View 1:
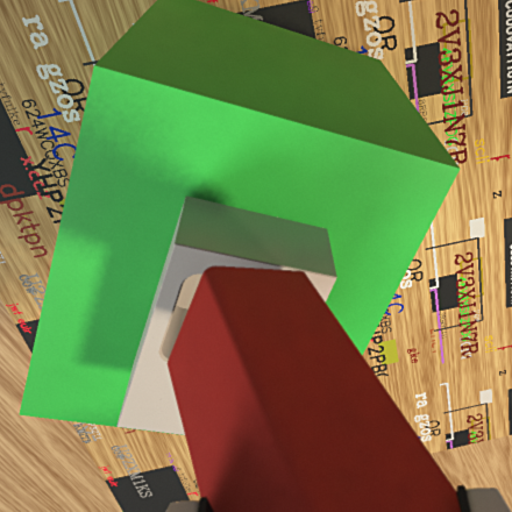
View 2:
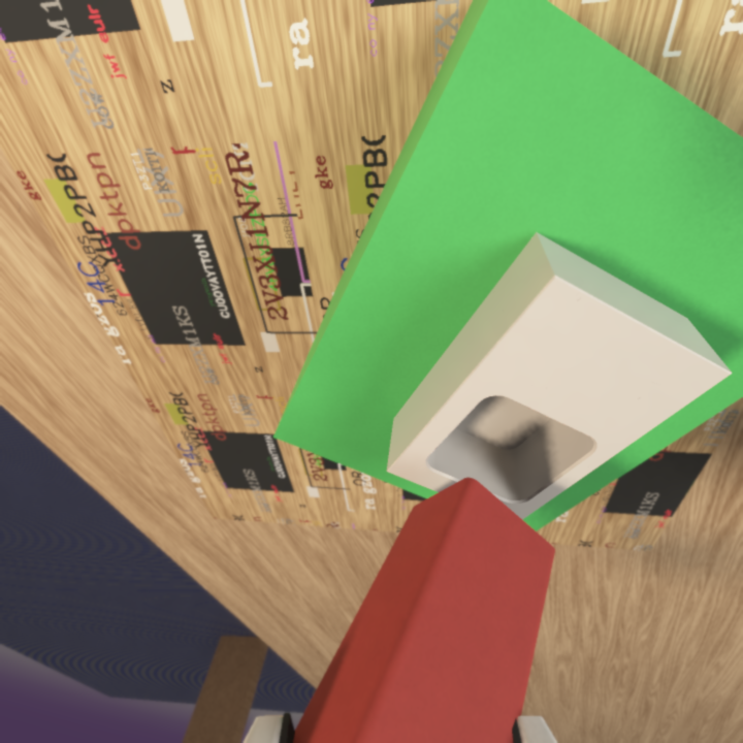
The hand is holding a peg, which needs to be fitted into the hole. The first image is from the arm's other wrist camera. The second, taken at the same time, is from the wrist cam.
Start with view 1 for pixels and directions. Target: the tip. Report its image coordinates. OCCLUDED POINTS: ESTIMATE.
[239, 318]
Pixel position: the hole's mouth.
[229, 328]
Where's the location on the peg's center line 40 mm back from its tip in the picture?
[308, 468]
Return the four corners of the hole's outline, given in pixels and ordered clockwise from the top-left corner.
[187, 272], [303, 295], [267, 377], [157, 360]
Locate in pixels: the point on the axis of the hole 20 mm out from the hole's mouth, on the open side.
[225, 392]
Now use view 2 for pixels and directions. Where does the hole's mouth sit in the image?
[506, 455]
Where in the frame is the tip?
[478, 528]
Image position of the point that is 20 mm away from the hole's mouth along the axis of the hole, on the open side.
[515, 521]
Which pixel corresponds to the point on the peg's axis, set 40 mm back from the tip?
[420, 682]
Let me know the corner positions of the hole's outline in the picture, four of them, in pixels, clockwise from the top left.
[491, 392], [602, 444], [519, 506], [421, 465]
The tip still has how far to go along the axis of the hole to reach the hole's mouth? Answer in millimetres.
12.7 mm
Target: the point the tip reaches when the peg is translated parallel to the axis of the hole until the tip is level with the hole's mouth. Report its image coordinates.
[475, 489]
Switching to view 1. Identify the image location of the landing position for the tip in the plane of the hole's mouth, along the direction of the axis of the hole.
[241, 282]
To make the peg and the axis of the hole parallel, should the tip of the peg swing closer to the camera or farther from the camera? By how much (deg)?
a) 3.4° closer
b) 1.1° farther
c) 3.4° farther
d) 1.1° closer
a
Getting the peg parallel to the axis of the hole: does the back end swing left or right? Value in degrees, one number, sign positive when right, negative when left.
-20.5
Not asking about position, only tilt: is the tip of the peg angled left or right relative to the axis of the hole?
Left
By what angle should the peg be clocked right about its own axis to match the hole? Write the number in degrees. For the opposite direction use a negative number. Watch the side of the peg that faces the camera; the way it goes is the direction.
-5.2
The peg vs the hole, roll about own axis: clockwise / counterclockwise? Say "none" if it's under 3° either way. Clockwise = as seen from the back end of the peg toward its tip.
Clockwise
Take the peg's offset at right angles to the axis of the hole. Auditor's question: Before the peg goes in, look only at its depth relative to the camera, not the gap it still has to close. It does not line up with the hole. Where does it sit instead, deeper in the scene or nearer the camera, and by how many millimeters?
Nearer the camera, 17.5 mm
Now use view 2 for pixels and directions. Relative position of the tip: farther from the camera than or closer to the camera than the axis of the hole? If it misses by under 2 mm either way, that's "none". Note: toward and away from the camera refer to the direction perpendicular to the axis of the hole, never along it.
Farther
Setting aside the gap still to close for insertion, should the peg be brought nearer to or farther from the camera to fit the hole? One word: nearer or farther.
nearer
